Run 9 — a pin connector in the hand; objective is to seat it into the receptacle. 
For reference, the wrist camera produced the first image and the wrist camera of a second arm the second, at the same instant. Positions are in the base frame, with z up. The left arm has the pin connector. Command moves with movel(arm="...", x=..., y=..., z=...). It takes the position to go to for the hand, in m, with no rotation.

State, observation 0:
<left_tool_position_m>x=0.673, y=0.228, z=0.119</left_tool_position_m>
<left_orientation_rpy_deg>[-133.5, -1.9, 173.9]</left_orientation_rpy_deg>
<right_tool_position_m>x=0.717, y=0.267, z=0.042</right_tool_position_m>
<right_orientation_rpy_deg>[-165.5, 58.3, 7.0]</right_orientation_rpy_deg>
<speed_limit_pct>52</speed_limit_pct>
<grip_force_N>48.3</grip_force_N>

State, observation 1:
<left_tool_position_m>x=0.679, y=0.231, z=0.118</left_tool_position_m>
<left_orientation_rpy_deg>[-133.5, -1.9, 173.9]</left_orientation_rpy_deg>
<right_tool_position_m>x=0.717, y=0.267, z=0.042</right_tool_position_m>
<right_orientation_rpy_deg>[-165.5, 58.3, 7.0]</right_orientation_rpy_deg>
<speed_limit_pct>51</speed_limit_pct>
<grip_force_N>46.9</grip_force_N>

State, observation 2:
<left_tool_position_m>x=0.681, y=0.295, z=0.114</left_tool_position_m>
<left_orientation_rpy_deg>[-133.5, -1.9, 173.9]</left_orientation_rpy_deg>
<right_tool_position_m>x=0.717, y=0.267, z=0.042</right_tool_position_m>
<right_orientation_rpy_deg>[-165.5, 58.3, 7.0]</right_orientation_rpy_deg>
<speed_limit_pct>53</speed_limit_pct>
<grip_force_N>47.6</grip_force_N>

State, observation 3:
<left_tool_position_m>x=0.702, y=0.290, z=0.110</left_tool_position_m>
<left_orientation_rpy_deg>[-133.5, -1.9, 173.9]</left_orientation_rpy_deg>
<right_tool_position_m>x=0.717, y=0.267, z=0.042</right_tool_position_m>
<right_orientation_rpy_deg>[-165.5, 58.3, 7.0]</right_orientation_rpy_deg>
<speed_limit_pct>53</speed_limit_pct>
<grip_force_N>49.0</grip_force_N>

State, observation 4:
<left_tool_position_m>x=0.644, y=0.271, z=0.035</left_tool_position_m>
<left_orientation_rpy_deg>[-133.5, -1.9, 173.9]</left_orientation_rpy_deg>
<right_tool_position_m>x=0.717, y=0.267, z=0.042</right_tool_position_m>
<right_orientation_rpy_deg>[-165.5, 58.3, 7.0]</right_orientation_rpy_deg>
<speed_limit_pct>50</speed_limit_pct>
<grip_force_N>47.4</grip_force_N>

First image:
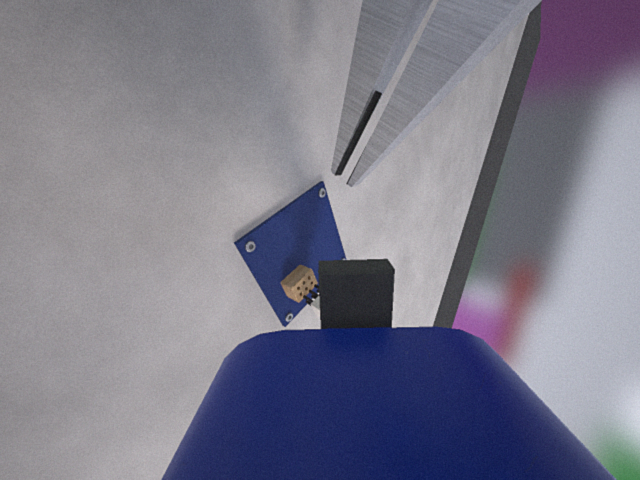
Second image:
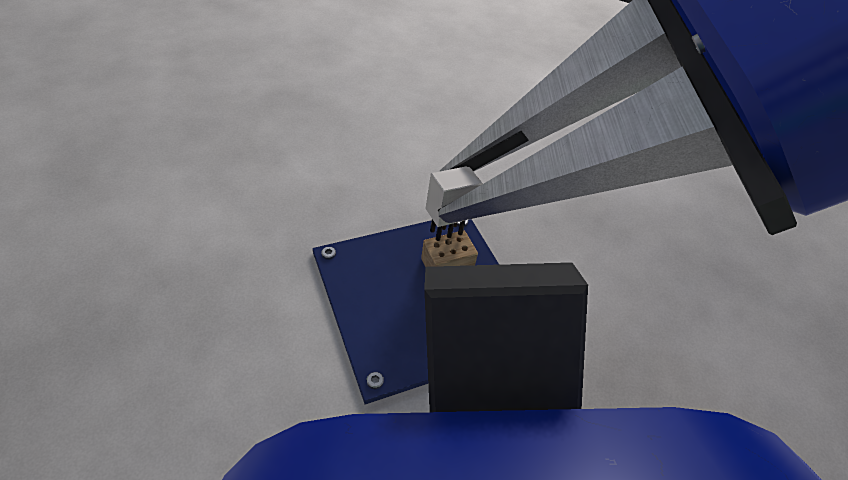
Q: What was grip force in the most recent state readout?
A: 47.4 N

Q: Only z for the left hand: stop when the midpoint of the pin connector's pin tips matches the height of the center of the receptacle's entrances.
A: movel(arm="left", x=0.644, y=0.271, z=0.032)

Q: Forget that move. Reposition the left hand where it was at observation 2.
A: movel(arm="left", x=0.681, y=0.295, z=0.114)
